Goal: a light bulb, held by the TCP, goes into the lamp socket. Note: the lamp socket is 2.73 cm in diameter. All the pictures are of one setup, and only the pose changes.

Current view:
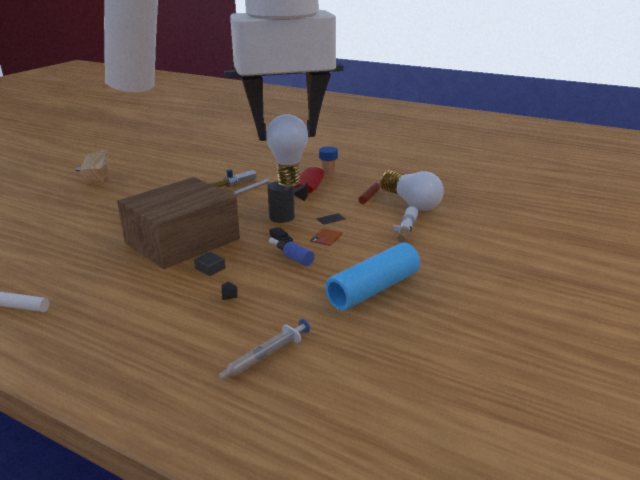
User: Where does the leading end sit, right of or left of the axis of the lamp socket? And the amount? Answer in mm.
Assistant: 10 mm right
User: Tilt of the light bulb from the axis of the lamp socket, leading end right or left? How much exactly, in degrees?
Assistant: 0.0°
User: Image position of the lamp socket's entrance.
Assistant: [280, 185]

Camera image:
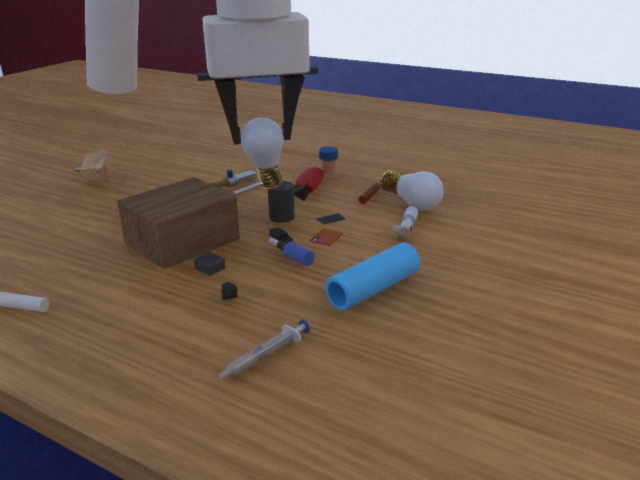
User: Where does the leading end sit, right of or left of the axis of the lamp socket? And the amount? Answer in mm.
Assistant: 9 mm left
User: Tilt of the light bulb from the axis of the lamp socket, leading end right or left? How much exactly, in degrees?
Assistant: 8.9° right
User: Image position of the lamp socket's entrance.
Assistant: [280, 185]

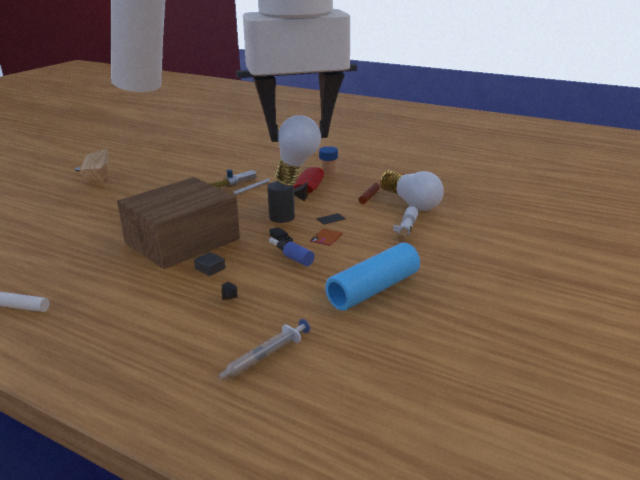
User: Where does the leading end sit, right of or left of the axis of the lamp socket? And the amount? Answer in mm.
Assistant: 6 mm right
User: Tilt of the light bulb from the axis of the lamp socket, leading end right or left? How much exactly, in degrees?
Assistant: 18.2° left
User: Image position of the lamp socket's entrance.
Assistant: [280, 185]

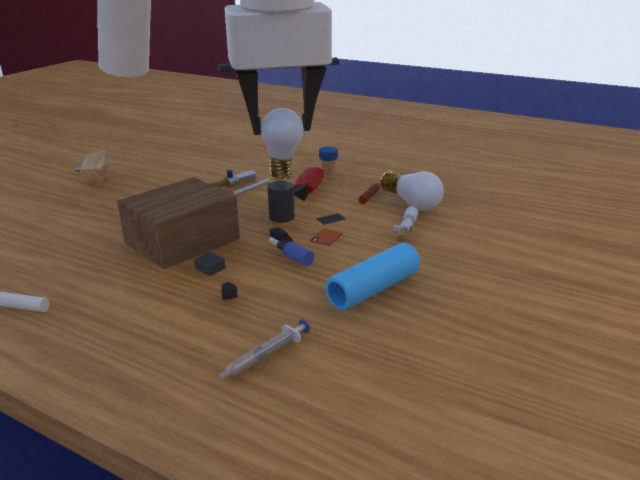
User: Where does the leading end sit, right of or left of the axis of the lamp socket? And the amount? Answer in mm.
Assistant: 0 mm
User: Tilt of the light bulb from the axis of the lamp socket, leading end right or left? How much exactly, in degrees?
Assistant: 4.4° left
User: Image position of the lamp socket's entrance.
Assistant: [280, 185]

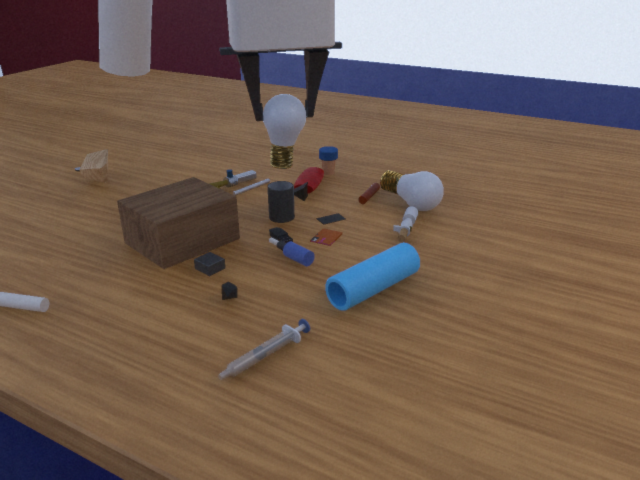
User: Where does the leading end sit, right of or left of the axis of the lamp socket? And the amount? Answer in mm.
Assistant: 2 mm right
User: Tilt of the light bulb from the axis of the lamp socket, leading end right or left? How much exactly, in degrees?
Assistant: 6.2° left
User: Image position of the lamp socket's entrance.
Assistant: [280, 185]
